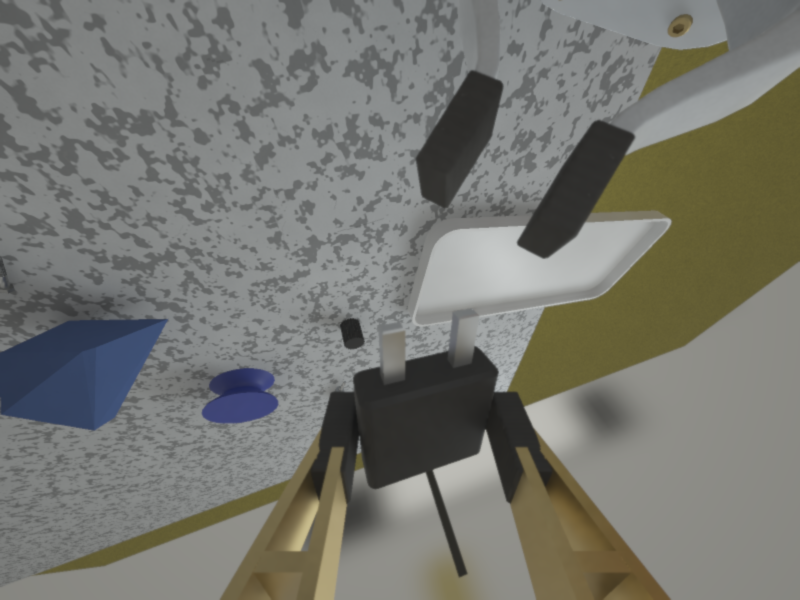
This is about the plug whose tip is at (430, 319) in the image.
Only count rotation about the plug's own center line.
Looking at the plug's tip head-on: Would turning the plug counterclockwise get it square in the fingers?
No

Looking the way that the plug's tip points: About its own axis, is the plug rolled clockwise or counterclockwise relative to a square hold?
Clockwise

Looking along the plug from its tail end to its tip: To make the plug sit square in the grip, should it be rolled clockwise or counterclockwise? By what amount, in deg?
Counterclockwise, 18.2°

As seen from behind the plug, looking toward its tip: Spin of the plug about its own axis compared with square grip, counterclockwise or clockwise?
Clockwise
